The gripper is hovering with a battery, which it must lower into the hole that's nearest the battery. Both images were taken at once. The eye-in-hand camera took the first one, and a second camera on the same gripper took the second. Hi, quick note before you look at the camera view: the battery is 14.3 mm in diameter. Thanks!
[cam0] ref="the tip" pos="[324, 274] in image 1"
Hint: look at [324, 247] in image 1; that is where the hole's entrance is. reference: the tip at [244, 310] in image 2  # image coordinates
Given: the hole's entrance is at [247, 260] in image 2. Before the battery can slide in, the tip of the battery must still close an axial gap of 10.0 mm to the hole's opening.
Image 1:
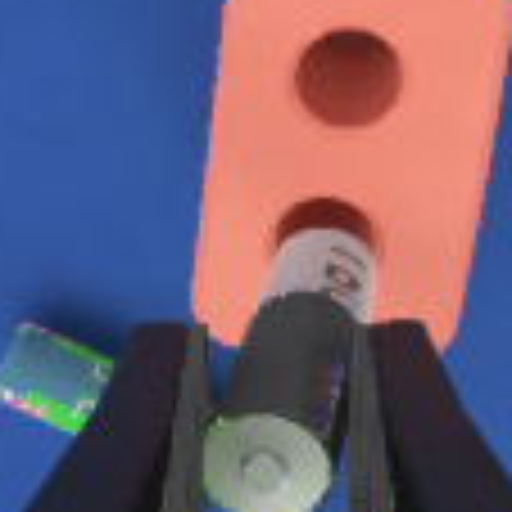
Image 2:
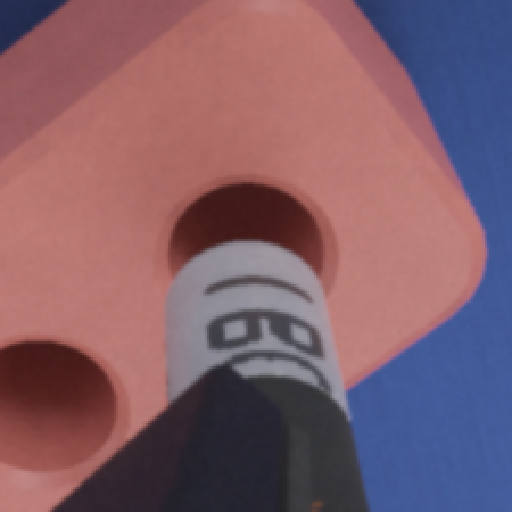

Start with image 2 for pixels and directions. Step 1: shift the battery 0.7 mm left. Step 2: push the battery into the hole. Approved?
No. That move goes the wrong way. Tilt the battery's rear end 6° to the near side, pivoting on its tip. Shift the battery 0.7 mm right. Then slide it straight in.

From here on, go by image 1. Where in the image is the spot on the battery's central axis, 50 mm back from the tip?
[265, 468]

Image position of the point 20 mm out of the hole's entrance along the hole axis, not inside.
[320, 315]

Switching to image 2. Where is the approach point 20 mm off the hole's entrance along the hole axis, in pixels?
[258, 358]

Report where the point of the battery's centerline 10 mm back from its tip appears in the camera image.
[252, 373]

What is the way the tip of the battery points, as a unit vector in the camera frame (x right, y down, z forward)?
[-0.15, -0.55, 0.82]

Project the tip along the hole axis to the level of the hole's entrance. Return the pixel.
[239, 264]

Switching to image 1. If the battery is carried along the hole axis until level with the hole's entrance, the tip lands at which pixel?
[326, 242]

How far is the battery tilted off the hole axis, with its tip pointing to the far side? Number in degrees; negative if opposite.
3

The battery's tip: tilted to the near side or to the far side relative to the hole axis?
Far side
